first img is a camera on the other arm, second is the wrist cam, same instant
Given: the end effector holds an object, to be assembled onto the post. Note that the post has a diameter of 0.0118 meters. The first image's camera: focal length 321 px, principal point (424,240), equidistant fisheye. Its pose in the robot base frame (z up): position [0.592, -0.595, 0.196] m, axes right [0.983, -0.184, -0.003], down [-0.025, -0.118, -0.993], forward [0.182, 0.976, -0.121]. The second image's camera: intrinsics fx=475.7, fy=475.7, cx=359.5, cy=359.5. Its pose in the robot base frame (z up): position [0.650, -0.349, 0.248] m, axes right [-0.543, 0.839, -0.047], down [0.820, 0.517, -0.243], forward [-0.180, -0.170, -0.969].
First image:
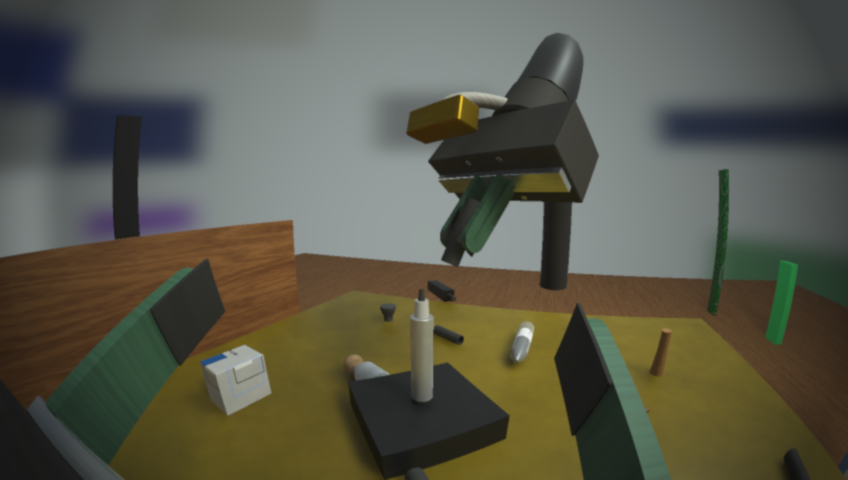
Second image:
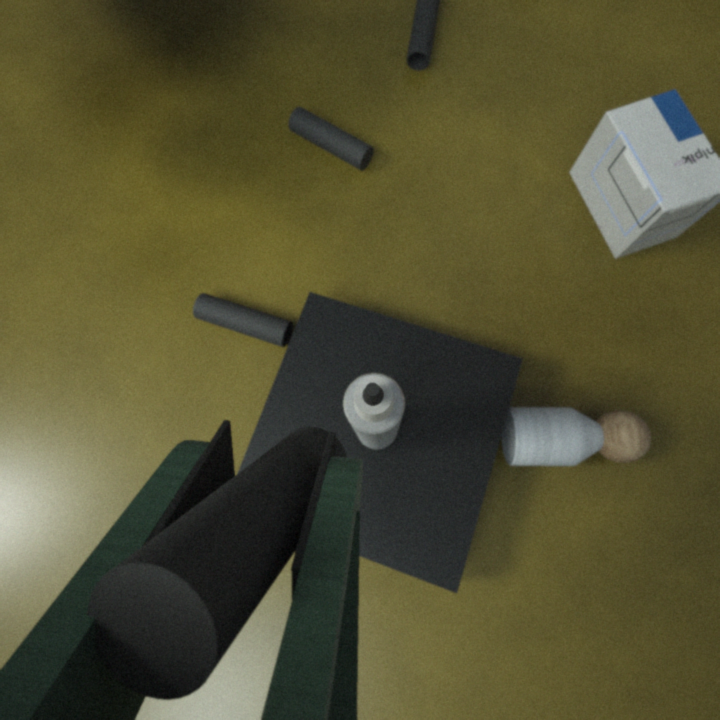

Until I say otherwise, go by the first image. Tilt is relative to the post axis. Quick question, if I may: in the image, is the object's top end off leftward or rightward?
It is off 21.9° rightward.
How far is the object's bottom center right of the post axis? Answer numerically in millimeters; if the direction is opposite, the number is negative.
+21
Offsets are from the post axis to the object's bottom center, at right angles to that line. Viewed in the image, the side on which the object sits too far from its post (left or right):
Right
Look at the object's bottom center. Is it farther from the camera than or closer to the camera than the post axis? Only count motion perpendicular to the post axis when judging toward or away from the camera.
Farther
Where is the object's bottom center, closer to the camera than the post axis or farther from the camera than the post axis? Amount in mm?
5 mm farther
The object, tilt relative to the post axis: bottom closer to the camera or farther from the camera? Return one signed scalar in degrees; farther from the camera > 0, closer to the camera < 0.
-8.1
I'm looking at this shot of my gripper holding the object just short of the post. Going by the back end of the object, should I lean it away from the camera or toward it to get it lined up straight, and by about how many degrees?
Toward the camera, 8.1°
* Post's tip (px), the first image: (421,289)
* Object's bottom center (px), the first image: (449,263)
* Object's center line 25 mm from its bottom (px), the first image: (461,233)
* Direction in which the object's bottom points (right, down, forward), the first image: [-0.38, 0.93, 0.00]
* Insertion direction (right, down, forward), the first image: [0.00, 0.99, 0.12]
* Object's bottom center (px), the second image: (313,461)
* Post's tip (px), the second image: (372,389)
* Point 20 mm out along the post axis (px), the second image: (370,371)
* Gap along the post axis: 19 mm
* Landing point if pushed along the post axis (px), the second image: (324,464)
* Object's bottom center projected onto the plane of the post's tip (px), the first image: (449,287)
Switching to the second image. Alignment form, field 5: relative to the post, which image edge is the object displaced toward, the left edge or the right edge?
Left edge
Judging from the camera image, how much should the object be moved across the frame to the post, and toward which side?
12 mm toward the right
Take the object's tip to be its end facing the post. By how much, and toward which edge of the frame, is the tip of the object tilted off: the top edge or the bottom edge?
20.8° toward the top edge
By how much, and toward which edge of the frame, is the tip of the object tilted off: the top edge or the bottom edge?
20.8° toward the top edge
